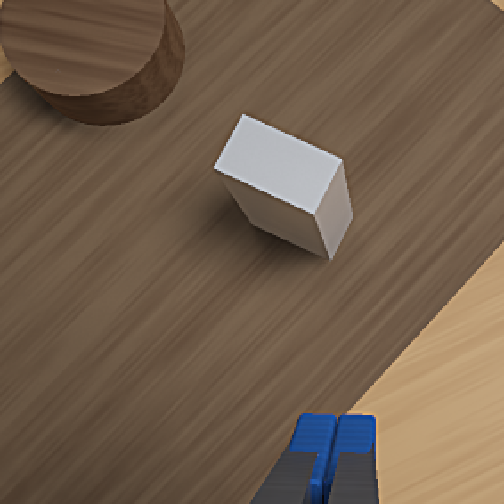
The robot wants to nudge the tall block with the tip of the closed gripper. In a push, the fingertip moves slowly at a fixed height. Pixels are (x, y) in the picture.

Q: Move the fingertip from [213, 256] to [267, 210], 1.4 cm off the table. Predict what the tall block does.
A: It slides, and turns clockwise by about 25° (seen from above).
